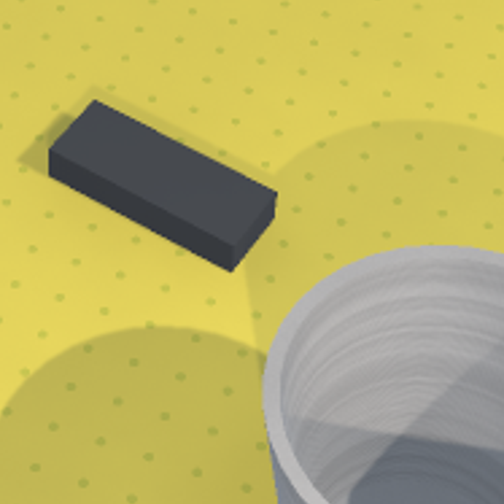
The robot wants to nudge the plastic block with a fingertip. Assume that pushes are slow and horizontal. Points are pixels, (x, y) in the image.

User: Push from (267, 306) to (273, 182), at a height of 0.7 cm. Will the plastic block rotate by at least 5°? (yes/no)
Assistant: yes

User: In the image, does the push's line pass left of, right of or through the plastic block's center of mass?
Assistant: Right of it

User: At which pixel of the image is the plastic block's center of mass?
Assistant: (161, 184)

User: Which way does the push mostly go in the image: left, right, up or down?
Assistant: up
